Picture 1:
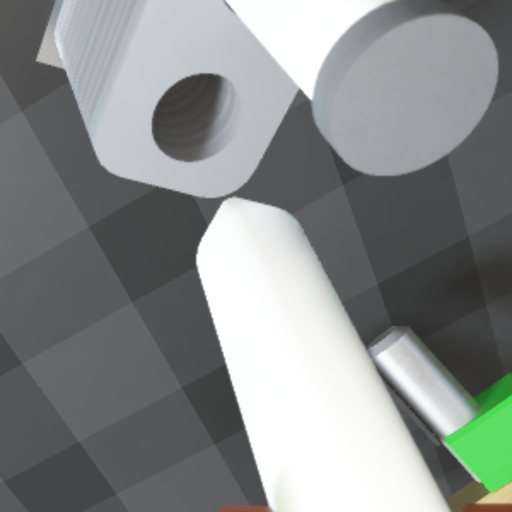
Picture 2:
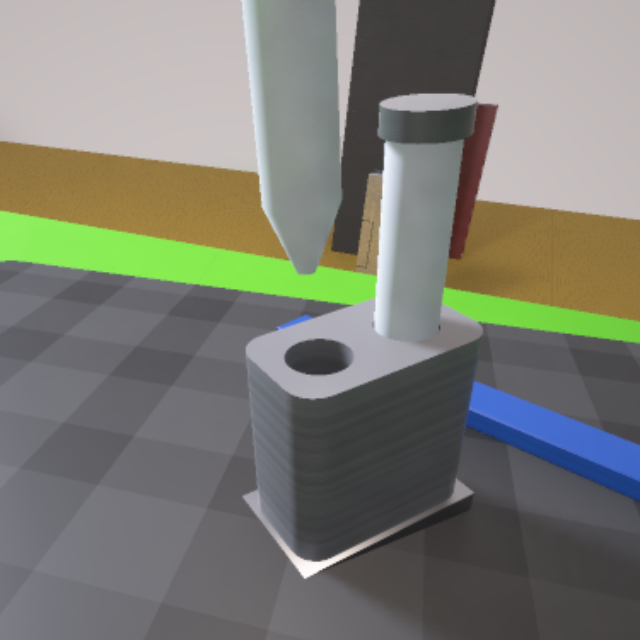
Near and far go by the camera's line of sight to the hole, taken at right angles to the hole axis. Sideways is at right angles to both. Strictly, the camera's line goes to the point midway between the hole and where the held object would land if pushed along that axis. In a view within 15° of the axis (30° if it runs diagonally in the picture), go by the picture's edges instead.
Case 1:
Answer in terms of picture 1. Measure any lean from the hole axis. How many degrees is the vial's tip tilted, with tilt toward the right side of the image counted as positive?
3°
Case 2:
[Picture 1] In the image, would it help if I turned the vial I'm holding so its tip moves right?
No
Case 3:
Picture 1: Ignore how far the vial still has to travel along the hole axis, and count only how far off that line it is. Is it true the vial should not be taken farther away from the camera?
Yes
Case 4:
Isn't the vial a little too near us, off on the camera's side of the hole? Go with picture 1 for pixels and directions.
No
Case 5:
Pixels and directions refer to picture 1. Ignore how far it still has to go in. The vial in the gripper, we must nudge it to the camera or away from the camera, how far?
To the camera, 3.7 mm.
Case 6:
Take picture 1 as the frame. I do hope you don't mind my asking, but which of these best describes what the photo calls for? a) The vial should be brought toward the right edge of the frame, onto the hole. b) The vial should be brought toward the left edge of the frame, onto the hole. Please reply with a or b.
a
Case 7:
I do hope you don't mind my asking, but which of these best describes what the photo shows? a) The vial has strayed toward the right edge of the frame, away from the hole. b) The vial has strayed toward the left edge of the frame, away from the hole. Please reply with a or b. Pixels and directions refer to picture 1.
b
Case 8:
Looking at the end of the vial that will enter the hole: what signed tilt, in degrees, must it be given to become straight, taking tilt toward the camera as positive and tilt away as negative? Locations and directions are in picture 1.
6°
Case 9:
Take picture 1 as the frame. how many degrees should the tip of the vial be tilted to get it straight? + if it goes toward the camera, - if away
+6°
